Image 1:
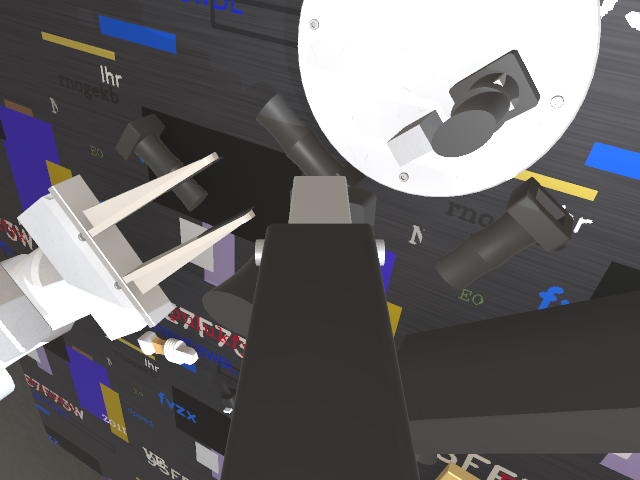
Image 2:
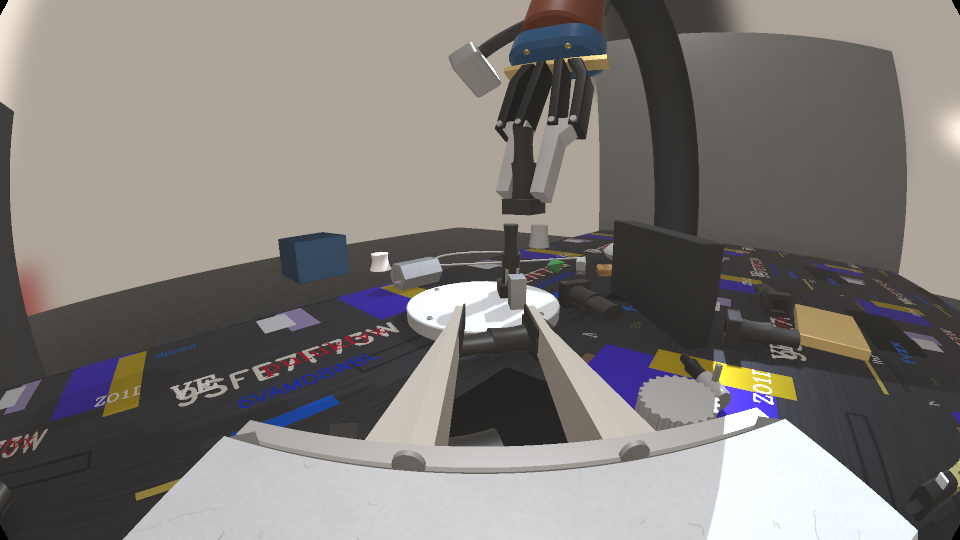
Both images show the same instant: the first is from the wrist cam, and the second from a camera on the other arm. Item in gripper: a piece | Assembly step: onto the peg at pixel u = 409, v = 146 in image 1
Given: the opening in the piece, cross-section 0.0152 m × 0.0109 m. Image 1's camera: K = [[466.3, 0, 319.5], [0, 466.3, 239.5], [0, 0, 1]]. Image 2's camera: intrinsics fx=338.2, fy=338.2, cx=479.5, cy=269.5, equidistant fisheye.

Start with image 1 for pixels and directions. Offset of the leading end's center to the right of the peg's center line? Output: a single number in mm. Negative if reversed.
-7.7
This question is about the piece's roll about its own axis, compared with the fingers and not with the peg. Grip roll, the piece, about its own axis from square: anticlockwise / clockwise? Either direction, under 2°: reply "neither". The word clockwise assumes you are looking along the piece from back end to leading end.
neither
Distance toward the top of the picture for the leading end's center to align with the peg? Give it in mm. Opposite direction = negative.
+9.1
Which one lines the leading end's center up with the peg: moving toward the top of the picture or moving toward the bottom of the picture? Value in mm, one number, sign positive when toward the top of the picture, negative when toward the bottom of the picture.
+9.1
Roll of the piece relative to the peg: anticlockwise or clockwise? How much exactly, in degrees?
38° clockwise
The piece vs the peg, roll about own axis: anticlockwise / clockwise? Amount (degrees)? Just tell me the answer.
38° clockwise
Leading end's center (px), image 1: (338, 213)
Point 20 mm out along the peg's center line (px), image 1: (390, 164)
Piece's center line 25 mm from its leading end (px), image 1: (299, 251)
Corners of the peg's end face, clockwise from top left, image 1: (385, 143), (419, 124), (433, 149), (400, 167)
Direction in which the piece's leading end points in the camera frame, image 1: [0.46, -0.46, 0.76]
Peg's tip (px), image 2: (517, 276)
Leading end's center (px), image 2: (524, 213)
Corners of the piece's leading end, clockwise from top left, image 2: (500, 214), (519, 212), (546, 213), (529, 215)
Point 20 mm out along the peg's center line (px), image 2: (517, 248)
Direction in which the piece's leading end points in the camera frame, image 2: [0.02, 0.97, 0.23]
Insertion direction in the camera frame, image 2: [0.02, 0.97, 0.23]
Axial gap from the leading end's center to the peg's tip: 44.2 mm
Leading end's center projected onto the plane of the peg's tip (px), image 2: (523, 280)
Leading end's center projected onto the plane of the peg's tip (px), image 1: (387, 165)
